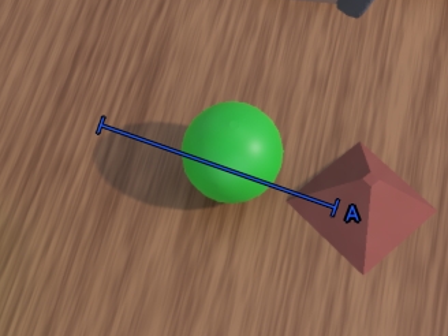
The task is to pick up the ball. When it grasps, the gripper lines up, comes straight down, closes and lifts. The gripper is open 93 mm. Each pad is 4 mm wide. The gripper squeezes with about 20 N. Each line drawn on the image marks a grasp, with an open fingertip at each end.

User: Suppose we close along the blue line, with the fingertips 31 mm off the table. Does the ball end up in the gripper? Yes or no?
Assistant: No
